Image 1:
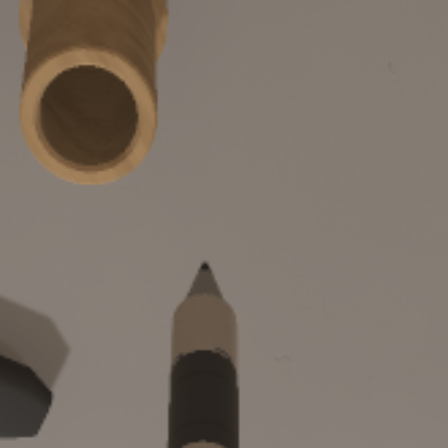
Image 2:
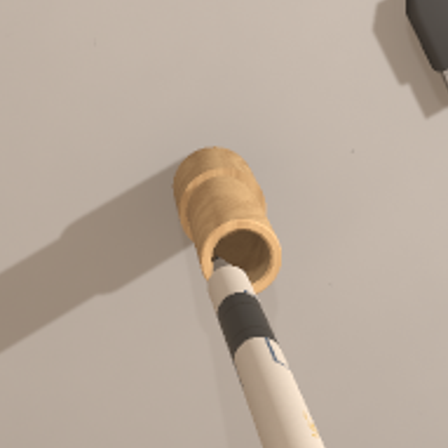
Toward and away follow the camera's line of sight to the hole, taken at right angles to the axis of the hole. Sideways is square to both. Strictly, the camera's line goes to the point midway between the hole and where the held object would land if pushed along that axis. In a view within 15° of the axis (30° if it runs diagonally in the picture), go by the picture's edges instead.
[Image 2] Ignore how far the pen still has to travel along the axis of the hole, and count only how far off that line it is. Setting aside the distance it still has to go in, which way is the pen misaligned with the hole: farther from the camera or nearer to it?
Nearer
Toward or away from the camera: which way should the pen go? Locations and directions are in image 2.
Away from the camera
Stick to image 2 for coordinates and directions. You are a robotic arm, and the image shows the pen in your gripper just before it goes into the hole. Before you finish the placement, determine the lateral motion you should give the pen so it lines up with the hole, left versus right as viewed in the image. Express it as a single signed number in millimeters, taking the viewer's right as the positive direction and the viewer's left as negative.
+4.9 mm
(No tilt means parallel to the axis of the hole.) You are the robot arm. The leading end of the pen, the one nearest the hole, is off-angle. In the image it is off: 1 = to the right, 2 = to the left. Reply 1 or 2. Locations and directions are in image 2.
2
